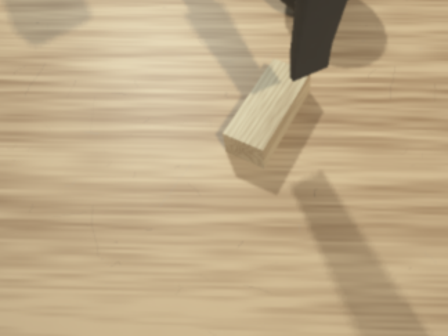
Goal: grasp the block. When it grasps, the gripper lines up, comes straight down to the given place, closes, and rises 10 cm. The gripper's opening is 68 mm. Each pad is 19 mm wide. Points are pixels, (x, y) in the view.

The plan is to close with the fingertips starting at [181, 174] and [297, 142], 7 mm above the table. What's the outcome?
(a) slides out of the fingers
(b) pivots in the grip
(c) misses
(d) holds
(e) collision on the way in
a
